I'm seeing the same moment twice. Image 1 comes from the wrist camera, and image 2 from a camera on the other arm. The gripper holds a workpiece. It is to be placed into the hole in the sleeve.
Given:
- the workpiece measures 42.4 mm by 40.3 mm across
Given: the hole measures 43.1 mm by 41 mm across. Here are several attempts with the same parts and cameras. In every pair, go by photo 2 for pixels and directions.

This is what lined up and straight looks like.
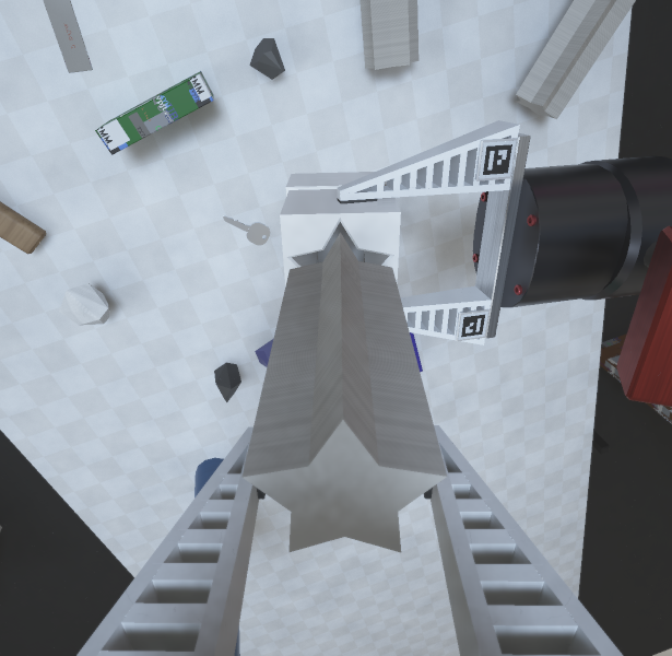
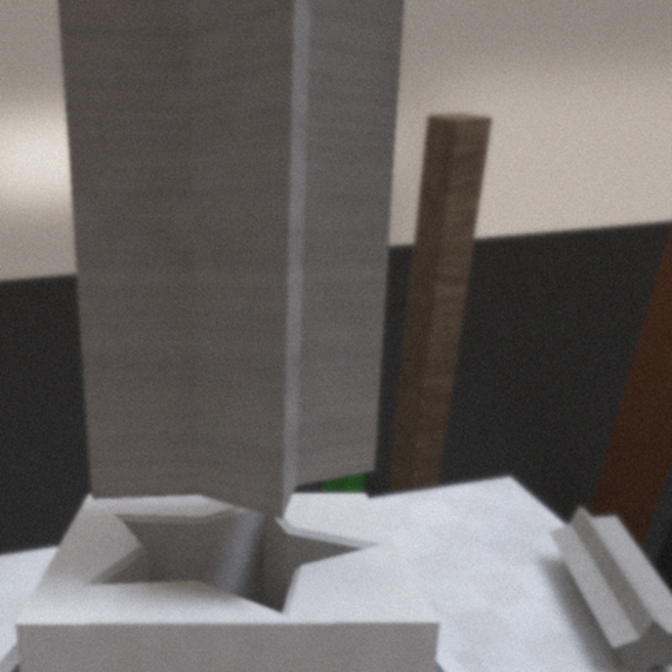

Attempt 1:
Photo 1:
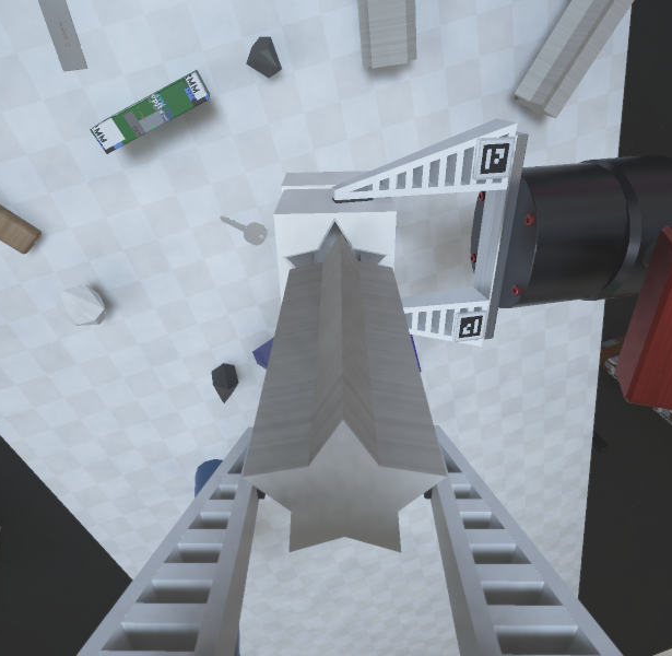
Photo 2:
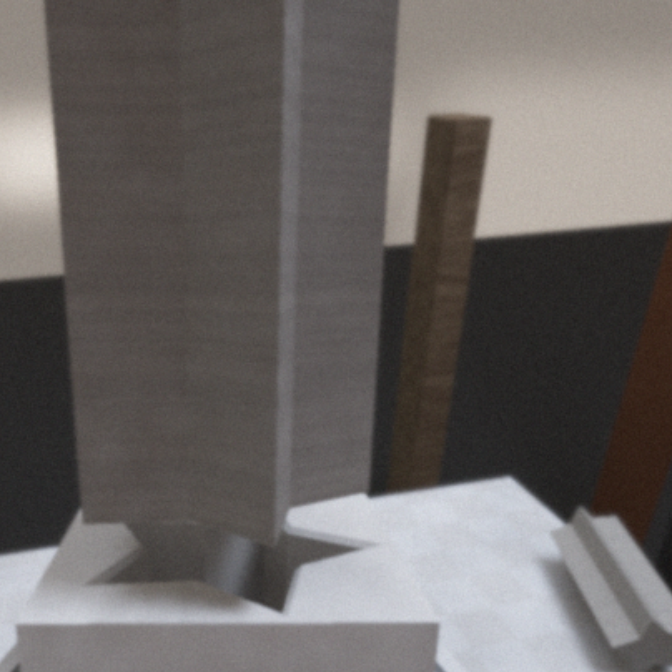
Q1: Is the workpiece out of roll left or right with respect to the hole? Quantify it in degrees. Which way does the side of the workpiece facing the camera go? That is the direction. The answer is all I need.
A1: 0°
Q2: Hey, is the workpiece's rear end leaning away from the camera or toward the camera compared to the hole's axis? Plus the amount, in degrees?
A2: 0°
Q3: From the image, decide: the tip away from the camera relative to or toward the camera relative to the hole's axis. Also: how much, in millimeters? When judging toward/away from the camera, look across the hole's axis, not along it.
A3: 2.1 mm toward
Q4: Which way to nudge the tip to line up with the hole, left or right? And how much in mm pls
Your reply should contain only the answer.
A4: 1.1 mm right

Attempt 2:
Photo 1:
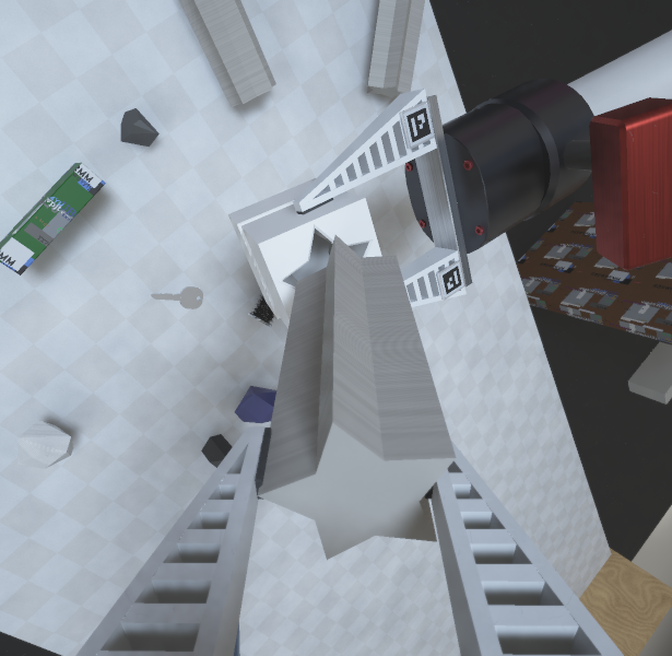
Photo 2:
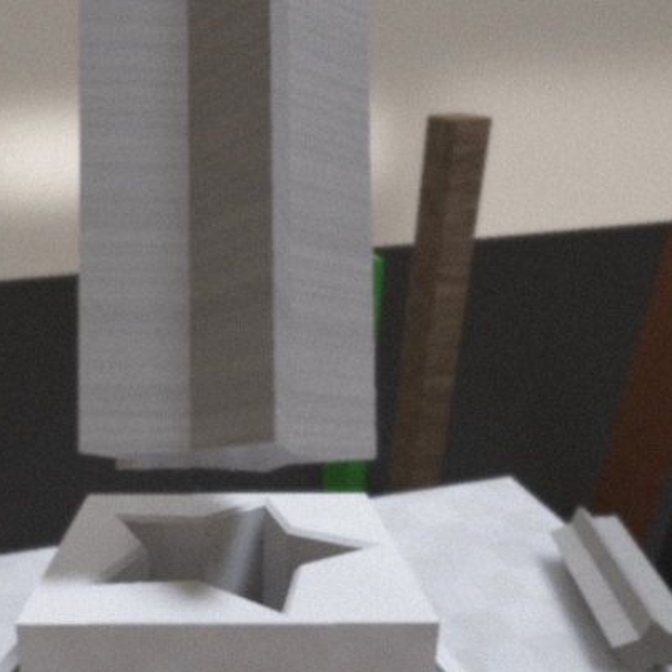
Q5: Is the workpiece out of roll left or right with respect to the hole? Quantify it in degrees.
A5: 2° left
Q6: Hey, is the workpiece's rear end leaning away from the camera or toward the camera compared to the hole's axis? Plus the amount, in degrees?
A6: 21° away
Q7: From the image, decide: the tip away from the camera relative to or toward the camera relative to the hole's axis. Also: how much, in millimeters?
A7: 2.8 mm toward
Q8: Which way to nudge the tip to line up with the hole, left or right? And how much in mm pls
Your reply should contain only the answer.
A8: 0.6 mm right
